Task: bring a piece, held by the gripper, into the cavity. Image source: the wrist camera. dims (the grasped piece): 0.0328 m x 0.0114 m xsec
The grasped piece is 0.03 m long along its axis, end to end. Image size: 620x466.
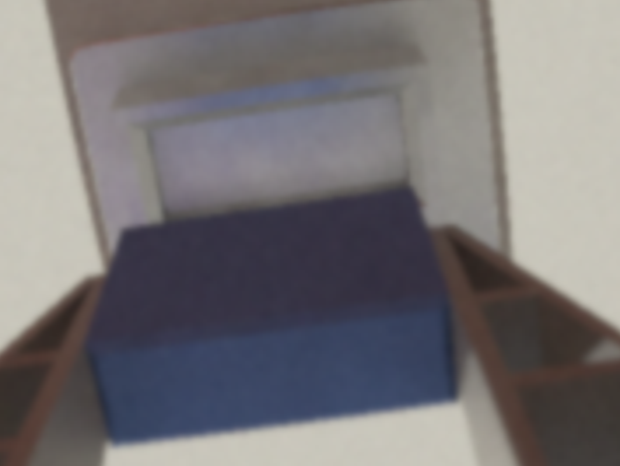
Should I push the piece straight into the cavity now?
Yes. It's lined up and straight, so slide it straight in.
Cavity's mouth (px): (279, 164)
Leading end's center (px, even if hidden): (274, 250)
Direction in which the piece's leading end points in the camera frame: [0.00, -0.42, 0.91]
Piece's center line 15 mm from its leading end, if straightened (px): (274, 307)
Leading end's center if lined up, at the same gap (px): (280, 248)
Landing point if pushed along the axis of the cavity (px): (274, 166)
